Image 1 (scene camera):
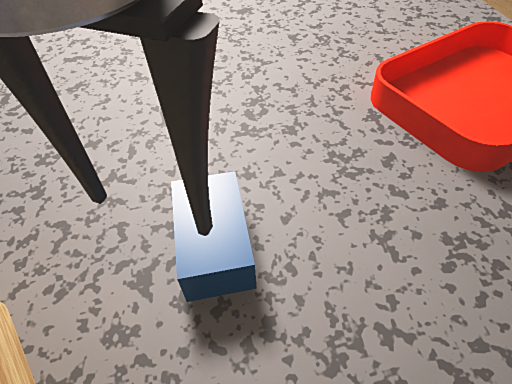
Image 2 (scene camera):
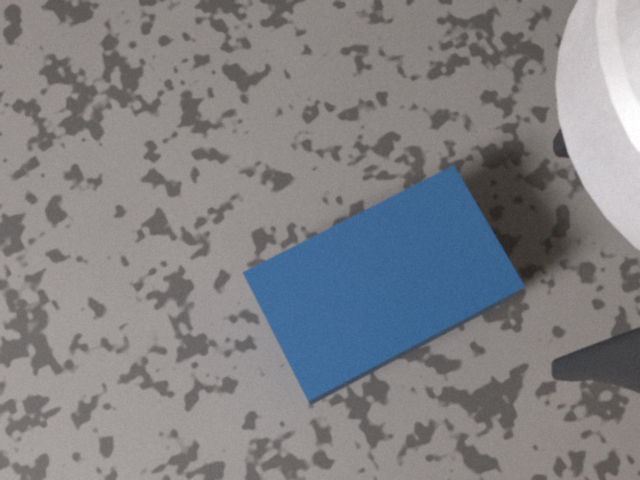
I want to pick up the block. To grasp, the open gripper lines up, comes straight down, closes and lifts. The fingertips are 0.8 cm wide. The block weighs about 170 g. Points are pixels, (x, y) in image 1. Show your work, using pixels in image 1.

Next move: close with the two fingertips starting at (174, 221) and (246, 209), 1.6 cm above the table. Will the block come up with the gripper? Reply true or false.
Way in: clear.
The fingers overlap it by 2.2 cm from their tips.
Width at the pads: 5.4 cm
Once gripped, the pads press on it head-on.
Weight: about 170 g
Center of mass: (212, 232), 2.0 cm horizontally from the middle of where it's gripped
The pads can hold that.
Answer: true
